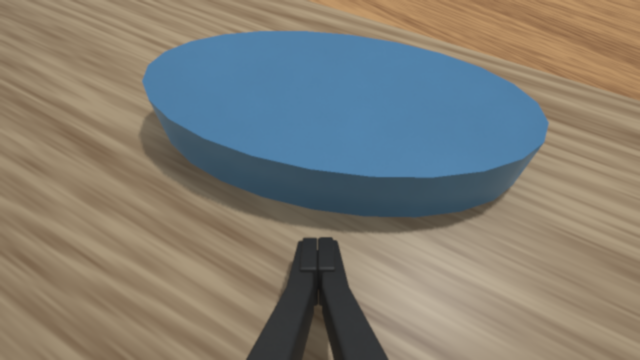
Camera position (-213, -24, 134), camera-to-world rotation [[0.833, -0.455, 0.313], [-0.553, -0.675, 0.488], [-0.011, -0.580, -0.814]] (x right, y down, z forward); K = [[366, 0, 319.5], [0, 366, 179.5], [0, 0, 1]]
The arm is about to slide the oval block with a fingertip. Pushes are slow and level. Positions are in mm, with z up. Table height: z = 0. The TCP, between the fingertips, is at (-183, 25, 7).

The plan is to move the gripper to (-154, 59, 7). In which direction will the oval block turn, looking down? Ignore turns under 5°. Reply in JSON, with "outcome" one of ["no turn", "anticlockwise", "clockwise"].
{"outcome": "no turn"}

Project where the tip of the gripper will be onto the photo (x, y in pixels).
(329, 160)

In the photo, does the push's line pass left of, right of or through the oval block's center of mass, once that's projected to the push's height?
Through it

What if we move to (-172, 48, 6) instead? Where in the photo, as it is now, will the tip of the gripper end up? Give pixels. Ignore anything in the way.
(308, 197)

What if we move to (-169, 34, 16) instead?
(336, 205)

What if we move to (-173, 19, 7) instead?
(349, 252)
